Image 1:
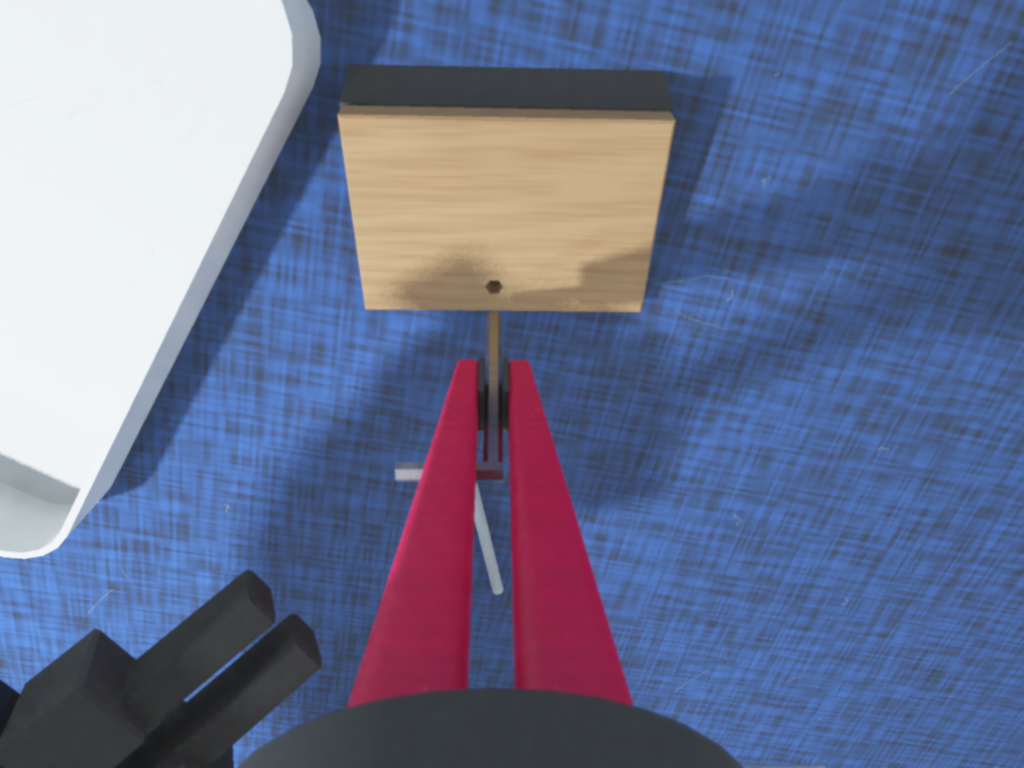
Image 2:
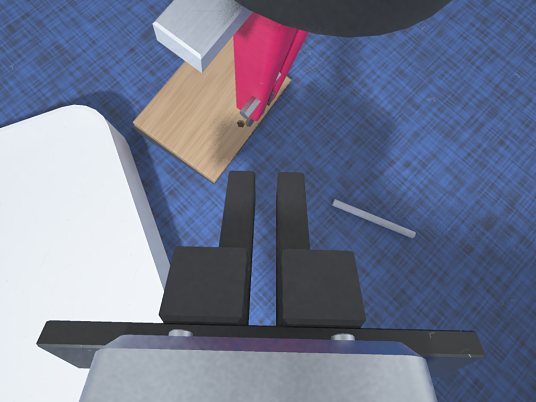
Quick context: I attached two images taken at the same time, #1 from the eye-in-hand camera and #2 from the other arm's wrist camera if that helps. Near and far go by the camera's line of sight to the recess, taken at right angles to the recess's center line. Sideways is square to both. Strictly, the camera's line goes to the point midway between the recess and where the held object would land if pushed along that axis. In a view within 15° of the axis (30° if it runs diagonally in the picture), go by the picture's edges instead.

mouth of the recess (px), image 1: (494, 287)
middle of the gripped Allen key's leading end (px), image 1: (493, 316)
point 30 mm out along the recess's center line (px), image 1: (494, 339)
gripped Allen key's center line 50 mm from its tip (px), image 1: (493, 416)
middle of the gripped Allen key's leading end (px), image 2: (248, 123)
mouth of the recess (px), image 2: (240, 123)
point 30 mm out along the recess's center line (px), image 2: (247, 108)
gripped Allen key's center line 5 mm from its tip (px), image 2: (250, 121)
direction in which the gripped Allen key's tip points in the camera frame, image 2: [-0.23, 0.08, 0.97]
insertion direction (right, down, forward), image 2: [-0.23, 0.08, 0.97]
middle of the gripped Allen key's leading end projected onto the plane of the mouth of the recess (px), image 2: (246, 127)
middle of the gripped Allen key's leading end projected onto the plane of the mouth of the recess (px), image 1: (494, 299)
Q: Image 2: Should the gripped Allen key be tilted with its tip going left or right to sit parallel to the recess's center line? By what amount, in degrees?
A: 0°
